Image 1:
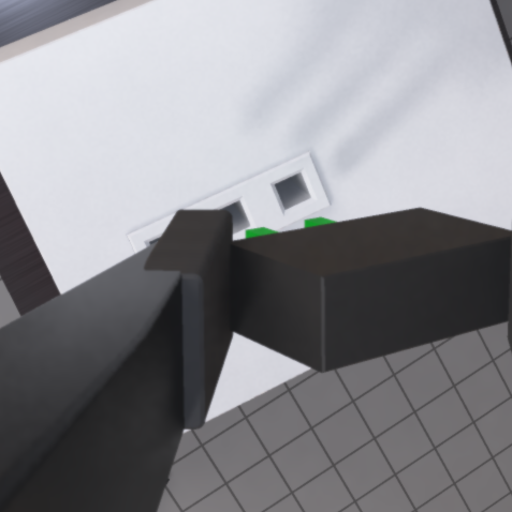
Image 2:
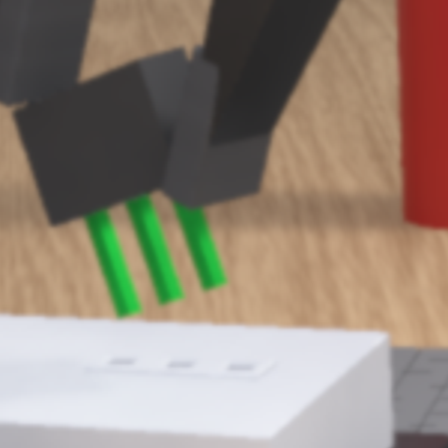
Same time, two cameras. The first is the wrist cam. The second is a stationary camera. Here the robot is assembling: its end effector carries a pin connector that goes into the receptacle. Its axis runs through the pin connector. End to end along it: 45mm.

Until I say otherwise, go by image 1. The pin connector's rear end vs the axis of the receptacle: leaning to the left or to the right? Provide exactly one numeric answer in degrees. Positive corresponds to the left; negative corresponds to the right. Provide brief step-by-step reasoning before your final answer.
Leading end at (254, 238)
30 mm back along its center line: (364, 276)
If it were straight, that would be at (298, 291)
The difference has a component of 69.6 px to the right
At about 6.61 px/mm, that's 69.6 / 6.61 = 10.5 mm
Its rear end leans asin(10.5 / 30) = 20° that way, so its leading end points to the left
Answer: -20
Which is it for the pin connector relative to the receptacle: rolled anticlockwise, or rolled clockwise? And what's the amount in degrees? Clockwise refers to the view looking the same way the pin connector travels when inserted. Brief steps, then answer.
Across its leading end, its midline runs from (254, 228) to (254, 249)
Matched to the receptacle, that would run from (250, 229) to (257, 247)
So it's rolled about 22° clockwise
Answer: Clockwise, 22 degrees
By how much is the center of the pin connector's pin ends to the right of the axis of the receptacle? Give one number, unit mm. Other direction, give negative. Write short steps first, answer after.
Leading end at (254, 238), receptacle at (232, 220)
Gap along the axis ≈ 11.7 mm
Pushed straight in, it lands at (240, 222)
Its miss has a component of 7.7 px to the right
Scale that way ≈ 5.61 px/mm
Offset = 7.7 / 5.61 = 1.4 mm
Answer: 1.4
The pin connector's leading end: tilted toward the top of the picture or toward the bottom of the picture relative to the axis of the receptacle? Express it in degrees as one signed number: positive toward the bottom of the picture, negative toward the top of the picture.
1
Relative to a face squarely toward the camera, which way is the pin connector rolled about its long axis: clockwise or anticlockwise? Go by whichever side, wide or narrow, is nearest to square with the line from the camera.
Anticlockwise
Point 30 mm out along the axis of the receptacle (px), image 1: (270, 267)
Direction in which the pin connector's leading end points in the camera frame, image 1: [-0.64, -0.12, 0.76]
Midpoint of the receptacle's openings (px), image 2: (179, 362)
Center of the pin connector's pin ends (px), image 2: (172, 302)
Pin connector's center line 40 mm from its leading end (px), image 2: (104, 103)
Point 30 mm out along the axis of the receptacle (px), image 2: (171, 209)
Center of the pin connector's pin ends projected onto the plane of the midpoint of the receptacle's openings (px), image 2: (175, 361)
